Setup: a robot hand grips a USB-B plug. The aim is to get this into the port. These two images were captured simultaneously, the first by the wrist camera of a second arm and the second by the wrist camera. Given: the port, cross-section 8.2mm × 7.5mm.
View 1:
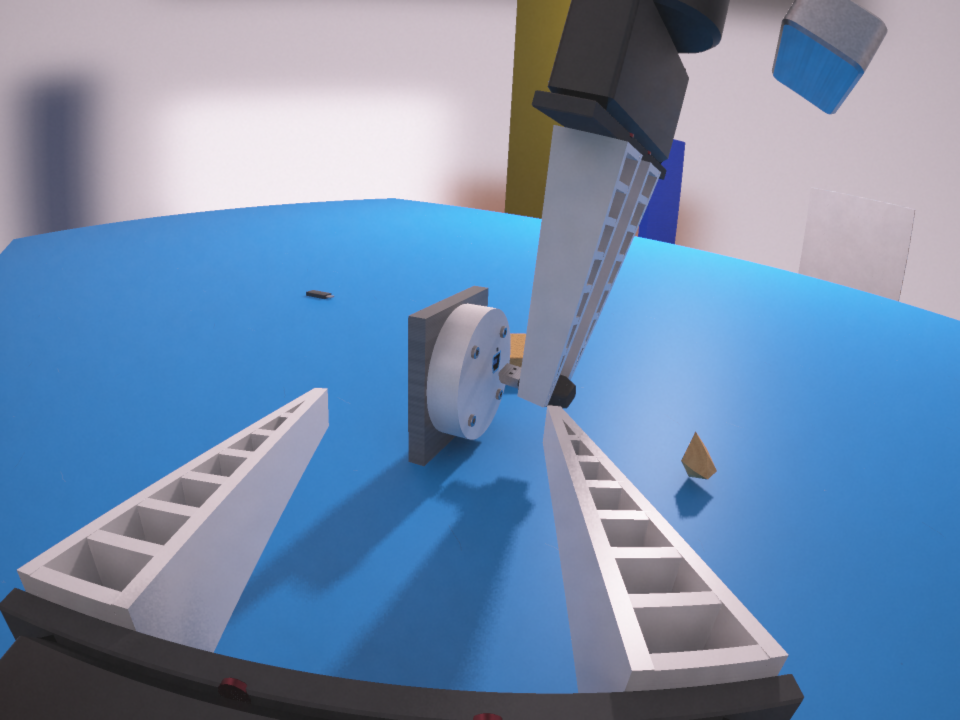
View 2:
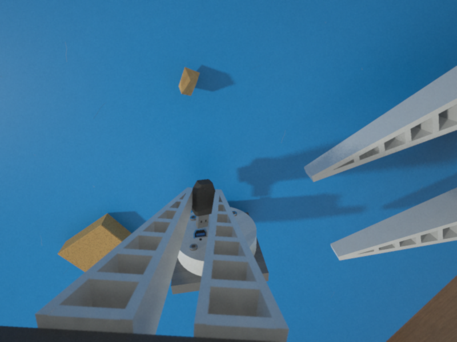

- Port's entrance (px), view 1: x=496, y=362
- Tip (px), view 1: x=503, y=373
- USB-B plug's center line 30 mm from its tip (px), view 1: x=559, y=392
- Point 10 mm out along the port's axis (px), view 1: x=515, y=366
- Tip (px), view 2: x=201, y=224
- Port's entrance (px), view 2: x=200, y=233
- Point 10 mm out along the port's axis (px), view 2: x=199, y=222
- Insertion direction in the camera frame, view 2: [0.04, 0.89, 0.45]
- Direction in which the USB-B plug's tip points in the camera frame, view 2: [-0.11, 0.92, 0.38]
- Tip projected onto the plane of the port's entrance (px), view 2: x=201, y=229
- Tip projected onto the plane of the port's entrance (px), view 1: x=494, y=371
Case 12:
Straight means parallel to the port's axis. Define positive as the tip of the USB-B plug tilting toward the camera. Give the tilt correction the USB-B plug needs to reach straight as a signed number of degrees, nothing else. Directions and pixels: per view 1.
7
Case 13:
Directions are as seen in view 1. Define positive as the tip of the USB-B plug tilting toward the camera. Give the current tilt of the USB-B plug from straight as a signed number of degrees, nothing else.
-7
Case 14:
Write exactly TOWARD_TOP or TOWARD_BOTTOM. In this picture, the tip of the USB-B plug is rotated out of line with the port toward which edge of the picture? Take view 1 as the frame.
TOWARD_TOP
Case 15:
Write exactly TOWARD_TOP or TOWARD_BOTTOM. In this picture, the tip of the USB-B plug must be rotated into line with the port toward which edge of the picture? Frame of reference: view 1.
TOWARD_BOTTOM
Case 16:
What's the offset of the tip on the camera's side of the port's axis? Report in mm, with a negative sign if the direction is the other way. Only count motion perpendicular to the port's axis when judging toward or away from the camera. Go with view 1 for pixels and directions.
-0.7
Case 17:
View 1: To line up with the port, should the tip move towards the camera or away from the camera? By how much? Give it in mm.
Towards, 0.7 mm
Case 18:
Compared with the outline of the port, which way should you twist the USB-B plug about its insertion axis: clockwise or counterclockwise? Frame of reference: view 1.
Twist it clockwise.
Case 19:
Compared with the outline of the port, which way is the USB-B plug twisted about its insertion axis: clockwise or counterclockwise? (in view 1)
It's twisted counterclockwise.
